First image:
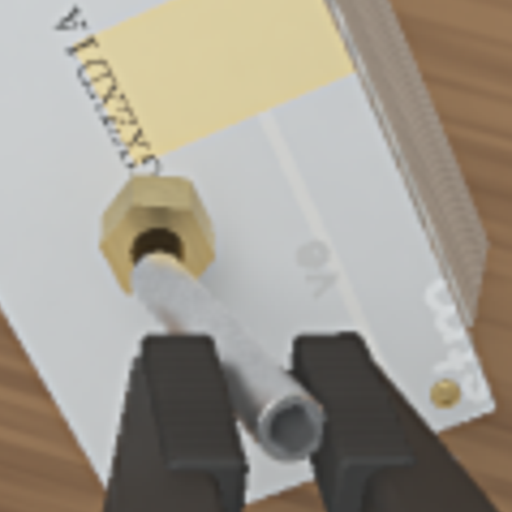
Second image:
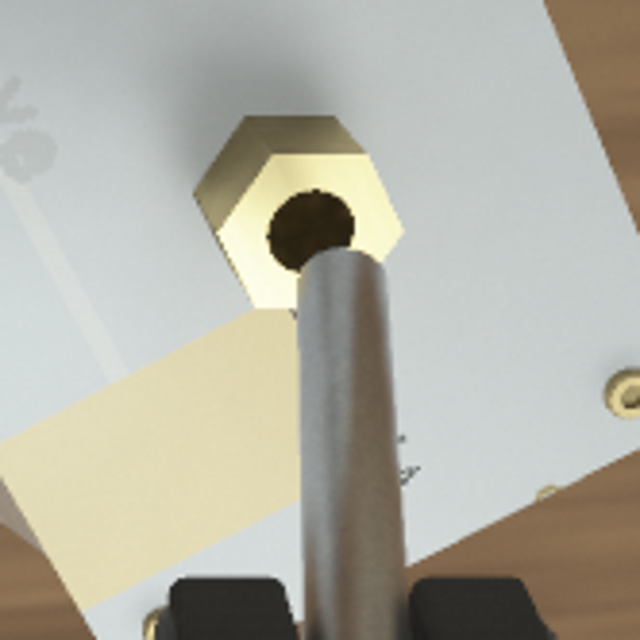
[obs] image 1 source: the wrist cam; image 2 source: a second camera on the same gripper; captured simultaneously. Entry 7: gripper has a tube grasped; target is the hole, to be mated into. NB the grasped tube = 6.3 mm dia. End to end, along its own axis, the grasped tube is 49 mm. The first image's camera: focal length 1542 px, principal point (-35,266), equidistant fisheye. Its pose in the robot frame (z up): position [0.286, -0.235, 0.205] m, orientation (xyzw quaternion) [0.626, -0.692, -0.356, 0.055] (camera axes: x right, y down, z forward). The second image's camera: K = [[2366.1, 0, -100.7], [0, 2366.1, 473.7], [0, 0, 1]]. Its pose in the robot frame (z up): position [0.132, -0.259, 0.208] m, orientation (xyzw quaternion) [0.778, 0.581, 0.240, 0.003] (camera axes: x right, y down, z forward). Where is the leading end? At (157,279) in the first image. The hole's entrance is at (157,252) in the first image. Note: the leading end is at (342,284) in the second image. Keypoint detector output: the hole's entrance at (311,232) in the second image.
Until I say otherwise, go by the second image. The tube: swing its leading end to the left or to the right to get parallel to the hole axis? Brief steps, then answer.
Leading end at (342,284)
30 mm back along its center line: (354,571)
If it were straight, that would be at (480,475)
The difference has a component of 106.5 px to the left
At about 16.26 px/mm, that's 106.5 / 16.26 = 6.5 mm
Its tail end leans asin(6.5 / 30) = 13° that way, so its leading end points to the right
So: Left
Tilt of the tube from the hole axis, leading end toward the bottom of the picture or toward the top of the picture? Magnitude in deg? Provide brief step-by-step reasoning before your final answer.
Leading end at (342,284)
30 mm back along its center line: (354,571)
If it were straight, that would be at (480,475)
The difference has a component of 103.7 px toward the bottom of the picture
At about 14.83 px/mm, that's 103.7 / 14.83 = 7.0 mm
Its tail end leans asin(7.0 / 30) = 13° that way, so its leading end points toward the top of the picture
So: Up, 13°
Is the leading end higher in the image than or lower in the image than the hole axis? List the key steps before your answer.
Leading end at (342,284), hole at (311,232)
Gap along the axis ≈ 8.2 mm
Pushed straight in, it lands at (311,242)
Its miss has a component of 10.4 px toward the bottom of the picture
Scale that way ≈ 12.83 px/mm
Offset = 10.4 / 12.83 = 0.8 mm
So: Lower
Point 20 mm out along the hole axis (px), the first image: (158,338)
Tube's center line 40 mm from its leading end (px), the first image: (261,395)
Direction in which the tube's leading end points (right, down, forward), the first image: [-0.12, -0.25, 0.96]
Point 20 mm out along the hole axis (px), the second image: (390,340)
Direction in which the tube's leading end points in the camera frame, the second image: [0.12, -0.64, 0.76]
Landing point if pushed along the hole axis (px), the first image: (157,246)
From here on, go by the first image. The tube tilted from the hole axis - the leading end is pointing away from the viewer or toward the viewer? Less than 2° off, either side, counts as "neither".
Away
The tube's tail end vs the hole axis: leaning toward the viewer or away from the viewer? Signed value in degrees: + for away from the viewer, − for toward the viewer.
-13
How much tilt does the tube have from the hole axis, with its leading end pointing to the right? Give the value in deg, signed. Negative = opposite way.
-13
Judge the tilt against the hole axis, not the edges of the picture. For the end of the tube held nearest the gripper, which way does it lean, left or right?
right
